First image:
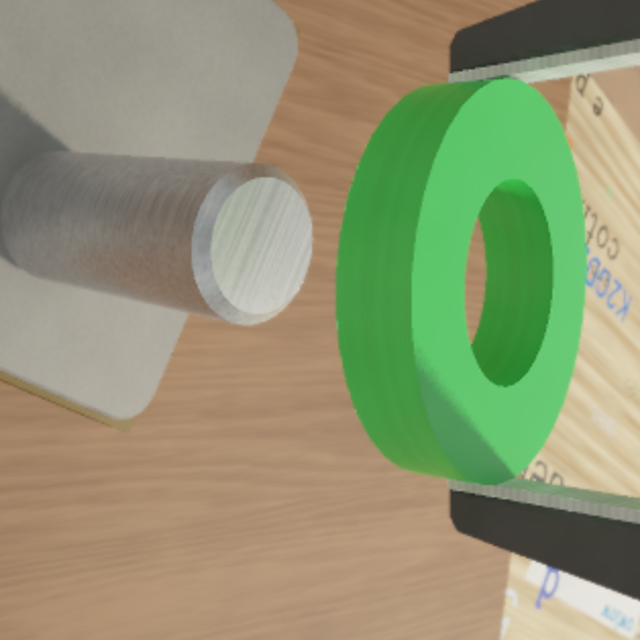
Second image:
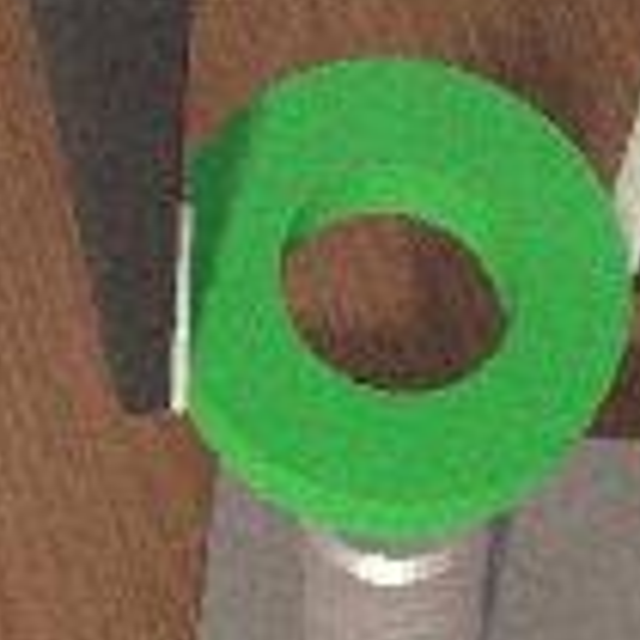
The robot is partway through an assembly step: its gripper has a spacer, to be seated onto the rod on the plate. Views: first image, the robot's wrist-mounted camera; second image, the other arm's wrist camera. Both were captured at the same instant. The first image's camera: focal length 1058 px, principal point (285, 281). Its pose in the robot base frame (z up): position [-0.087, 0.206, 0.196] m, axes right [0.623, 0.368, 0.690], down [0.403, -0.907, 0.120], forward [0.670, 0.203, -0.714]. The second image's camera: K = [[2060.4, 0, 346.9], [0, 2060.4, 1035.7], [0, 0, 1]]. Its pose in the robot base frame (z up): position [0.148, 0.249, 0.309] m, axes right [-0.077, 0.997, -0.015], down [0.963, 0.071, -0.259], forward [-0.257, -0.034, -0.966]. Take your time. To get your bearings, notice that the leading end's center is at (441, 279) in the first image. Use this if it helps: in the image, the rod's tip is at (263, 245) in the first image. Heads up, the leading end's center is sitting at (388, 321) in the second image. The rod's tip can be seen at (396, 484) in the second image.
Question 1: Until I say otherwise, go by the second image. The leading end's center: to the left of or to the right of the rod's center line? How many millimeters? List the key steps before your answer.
Leading end at (388, 321), rod at (396, 484)
Gap along the axis ≈ 34.0 mm
Pushed straight on, it lands at (387, 483)
Its miss has a component of 8.9 px left
Scale that way ≈ 8.05 px/mm
Offset = 8.9 / 8.05 = 1.1 mm
Answer: Left, 1.1 mm

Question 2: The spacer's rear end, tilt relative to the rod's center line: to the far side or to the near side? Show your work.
Leading end at (388, 321)
10 mm back along its center line: (400, 275)
If it were straight, that would be at (388, 264)
The difference has a component of 10.7 px to the near side
At about 8.4 px/mm, that's 10.7 / 8.4 = 1.3 mm
Its rear end leans asin(1.3 / 10) = 7° that way, so its leading end points to the far side
Answer: Near side

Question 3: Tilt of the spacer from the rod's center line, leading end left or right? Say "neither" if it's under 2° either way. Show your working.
Leading end at (388, 321)
10 mm back along its center line: (400, 275)
If it were straight, that would be at (388, 264)
The difference has a component of 12.0 px right
At about 9.65 px/mm, that's 12.0 / 9.65 = 1.2 mm
Its rear end leans asin(1.2 / 10) = 7° that way, so its leading end points left
Answer: Left

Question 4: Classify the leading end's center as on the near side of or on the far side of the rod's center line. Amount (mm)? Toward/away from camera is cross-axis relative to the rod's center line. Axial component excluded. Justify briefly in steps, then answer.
The second image: leading end at (388, 321), rod at (396, 484)
The first image: leading end at (441, 279), rod at (263, 245)
Let g be the gap along the axis, d the offset away from the second image's camera, and s the offset to the right in the second image
s ≈ -1.1 mm
In the second image it looks 17.1 mm out along the axis: 0.5 g + 0.87 d = 17.1
In the first image it looks 22.9 mm out along the axis: 0.68 g - 0.7 d + 0.2 s = 22.9
Solving: g = 34.1 mm, d = 0.1 mm
Answer: Far side, 0.1 mm
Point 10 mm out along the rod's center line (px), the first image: (311, 252)
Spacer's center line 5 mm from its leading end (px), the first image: (477, 281)
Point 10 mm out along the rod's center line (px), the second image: (396, 441)
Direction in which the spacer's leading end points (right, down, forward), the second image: [-0.11, 0.13, 0.99]
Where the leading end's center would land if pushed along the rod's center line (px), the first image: (260, 252)
